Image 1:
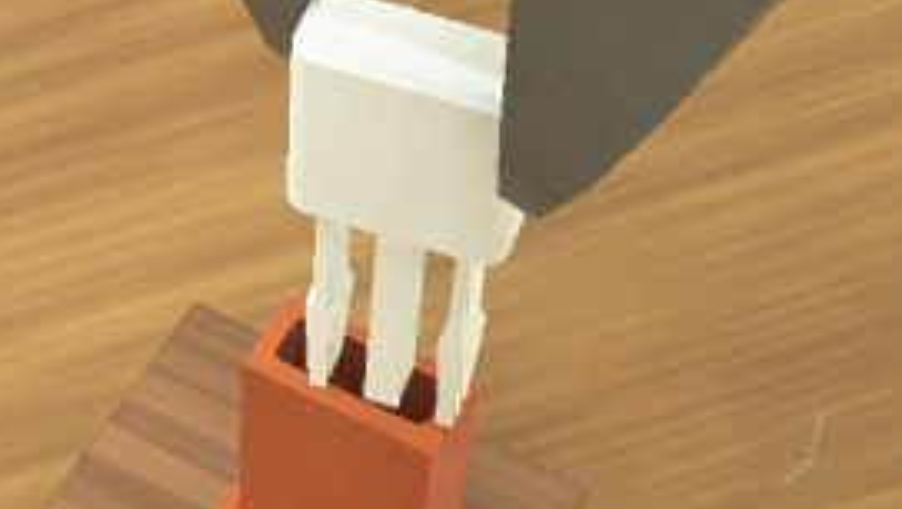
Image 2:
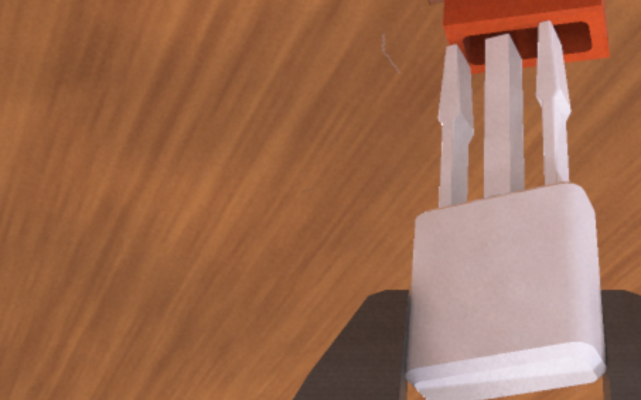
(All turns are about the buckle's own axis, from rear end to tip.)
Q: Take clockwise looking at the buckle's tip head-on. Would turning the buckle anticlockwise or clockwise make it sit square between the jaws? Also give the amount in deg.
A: Anticlockwise, 20°
